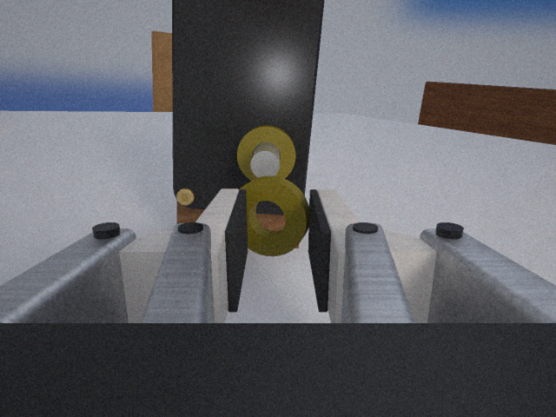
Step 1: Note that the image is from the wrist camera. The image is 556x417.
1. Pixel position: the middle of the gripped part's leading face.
[273, 213]

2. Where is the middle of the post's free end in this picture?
[265, 165]

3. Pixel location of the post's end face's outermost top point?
[264, 151]

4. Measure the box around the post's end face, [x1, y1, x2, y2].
[250, 151, 279, 179]

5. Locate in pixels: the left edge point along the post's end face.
[250, 165]

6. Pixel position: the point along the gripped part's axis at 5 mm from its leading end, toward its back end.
[267, 218]

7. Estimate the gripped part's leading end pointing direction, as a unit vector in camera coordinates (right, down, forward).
[0.30, -0.28, 0.91]

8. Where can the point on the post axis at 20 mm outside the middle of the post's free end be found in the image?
[262, 179]

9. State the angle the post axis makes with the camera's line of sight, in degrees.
12

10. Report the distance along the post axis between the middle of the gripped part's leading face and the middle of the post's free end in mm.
Unclear from nearly end-on: roughly 16 to 31 mm. A side view would help.

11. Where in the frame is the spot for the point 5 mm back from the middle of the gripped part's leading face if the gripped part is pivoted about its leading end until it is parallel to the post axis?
[272, 219]

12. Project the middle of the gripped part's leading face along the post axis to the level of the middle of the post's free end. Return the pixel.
[273, 190]

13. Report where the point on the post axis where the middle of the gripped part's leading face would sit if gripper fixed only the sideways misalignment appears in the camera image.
[262, 184]

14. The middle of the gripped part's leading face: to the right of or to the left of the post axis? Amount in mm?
3.0 mm right

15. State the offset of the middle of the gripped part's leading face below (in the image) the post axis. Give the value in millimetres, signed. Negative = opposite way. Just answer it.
8.6

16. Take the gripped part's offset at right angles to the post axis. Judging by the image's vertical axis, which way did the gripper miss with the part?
Down

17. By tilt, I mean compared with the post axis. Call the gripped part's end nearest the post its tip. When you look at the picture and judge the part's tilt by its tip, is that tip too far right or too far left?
The tip is too far right.

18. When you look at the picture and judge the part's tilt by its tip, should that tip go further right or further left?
The tip should go further left.

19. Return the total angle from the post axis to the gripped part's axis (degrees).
18
